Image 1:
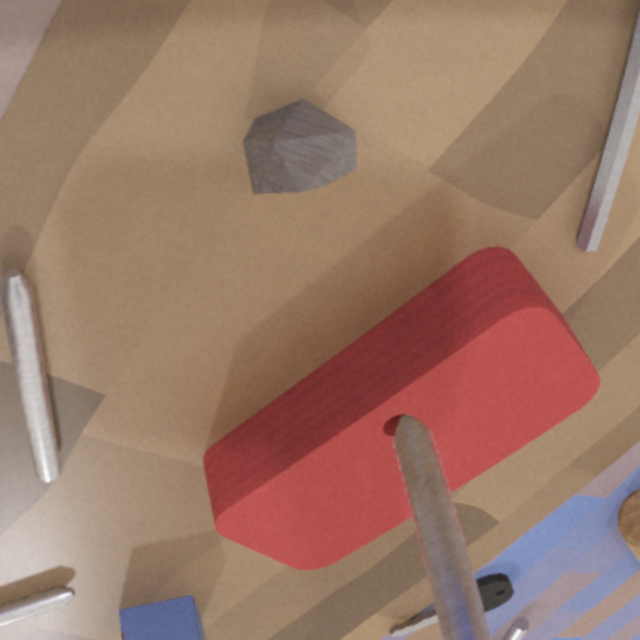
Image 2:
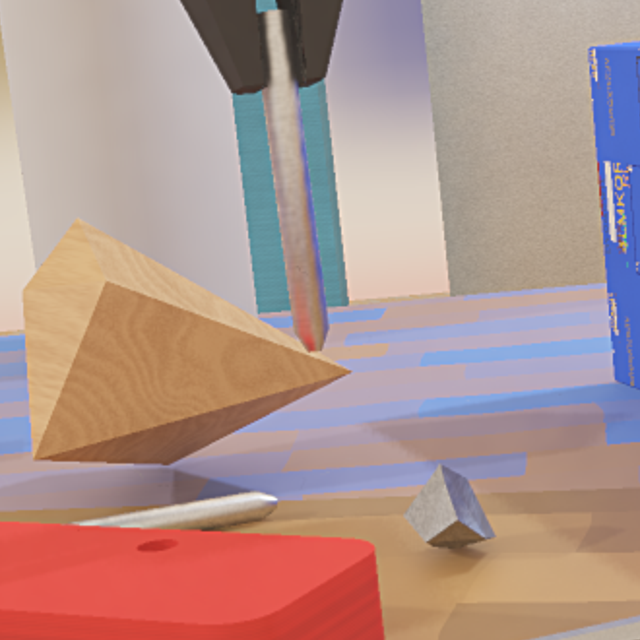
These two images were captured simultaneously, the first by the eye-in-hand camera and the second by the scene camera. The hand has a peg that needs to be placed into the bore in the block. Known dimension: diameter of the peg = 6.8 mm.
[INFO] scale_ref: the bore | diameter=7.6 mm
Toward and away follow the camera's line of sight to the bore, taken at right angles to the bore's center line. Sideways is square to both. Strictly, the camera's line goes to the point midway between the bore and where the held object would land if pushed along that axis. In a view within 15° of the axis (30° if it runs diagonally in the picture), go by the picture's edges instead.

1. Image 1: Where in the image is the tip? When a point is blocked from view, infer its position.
(407, 419)
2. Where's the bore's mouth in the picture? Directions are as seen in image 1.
(398, 425)
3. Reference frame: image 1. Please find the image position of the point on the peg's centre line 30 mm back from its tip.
(450, 574)
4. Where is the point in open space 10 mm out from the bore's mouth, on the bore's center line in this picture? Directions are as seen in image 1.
(412, 459)
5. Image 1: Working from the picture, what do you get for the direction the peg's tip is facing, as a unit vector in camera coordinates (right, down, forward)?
[-0.03, -0.75, 0.65]
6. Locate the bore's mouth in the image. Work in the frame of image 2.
(157, 545)
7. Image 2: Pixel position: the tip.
(314, 351)
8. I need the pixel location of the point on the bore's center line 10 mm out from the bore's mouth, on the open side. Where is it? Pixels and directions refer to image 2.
(150, 491)
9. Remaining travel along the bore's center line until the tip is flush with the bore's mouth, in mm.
28 mm
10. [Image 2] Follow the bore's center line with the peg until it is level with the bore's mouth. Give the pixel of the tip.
(330, 493)
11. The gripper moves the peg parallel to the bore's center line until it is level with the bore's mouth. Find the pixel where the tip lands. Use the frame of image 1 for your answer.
(360, 309)
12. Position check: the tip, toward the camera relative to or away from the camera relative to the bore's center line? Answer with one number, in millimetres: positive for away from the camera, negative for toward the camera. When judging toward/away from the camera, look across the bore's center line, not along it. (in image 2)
22
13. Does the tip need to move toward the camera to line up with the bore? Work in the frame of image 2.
Yes
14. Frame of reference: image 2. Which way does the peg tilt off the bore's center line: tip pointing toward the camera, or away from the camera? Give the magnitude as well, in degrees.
Toward, 5°
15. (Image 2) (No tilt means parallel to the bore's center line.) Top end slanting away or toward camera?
away
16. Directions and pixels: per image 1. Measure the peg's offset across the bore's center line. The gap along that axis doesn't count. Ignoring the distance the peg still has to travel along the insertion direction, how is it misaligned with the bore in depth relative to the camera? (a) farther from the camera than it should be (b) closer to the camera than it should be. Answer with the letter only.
b
